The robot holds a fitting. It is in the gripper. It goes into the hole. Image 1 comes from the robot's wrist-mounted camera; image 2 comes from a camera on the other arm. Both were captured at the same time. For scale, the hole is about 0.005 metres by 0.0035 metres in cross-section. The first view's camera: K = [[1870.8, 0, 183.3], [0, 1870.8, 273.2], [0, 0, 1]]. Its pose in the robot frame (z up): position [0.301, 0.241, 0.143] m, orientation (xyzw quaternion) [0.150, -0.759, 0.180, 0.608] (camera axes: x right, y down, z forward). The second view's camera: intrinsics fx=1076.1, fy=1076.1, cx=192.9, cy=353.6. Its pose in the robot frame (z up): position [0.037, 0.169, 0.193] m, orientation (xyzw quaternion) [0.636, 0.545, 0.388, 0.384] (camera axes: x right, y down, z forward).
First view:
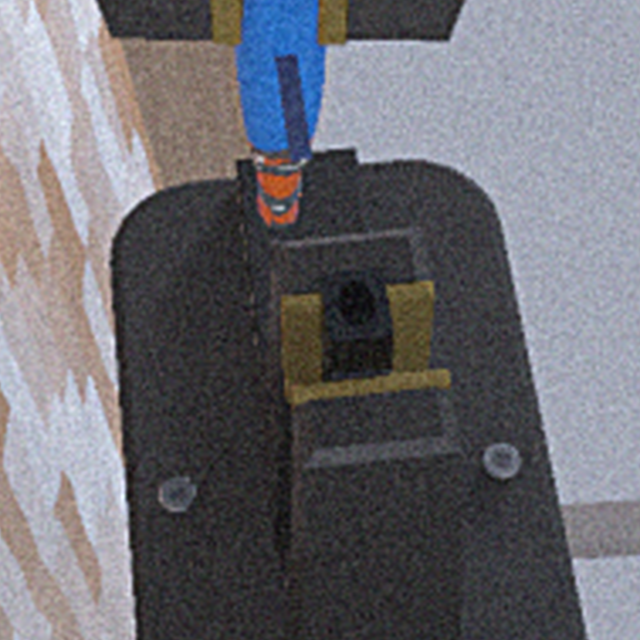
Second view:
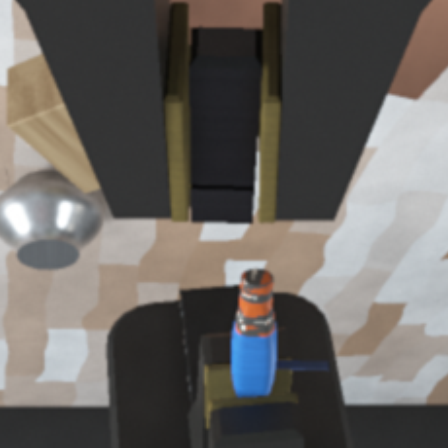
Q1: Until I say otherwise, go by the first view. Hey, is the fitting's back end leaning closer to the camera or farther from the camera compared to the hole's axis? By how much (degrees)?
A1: 1° closer
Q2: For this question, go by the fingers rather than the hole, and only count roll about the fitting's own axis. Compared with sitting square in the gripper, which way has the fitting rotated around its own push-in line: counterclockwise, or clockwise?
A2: It has rotated counterclockwise, by 8 degrees.
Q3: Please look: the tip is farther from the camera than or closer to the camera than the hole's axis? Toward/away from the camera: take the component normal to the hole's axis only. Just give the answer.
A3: Closer
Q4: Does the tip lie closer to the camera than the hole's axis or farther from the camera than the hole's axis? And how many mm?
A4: 6.0 mm closer
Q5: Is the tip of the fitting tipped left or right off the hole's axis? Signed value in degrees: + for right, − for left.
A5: -2
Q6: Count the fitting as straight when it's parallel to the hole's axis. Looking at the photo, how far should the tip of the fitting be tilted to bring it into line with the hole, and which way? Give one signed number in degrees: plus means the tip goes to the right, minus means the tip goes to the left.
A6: 2°
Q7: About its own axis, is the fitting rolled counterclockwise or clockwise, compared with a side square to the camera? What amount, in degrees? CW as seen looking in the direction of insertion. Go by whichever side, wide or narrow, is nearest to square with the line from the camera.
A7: 7° counterclockwise
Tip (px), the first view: (277,204)
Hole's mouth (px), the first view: (356,303)
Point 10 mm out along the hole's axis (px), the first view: (357,241)
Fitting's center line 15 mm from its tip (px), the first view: (279,86)
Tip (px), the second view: (257,276)
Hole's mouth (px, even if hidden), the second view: (222,204)
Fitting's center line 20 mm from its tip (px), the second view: (253,355)
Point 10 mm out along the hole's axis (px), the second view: (220,255)
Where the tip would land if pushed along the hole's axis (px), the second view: (266,161)
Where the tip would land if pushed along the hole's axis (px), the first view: (285,361)
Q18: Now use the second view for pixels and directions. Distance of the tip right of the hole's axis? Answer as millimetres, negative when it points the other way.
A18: 5.1
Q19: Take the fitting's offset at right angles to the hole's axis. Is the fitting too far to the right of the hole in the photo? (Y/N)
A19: Y
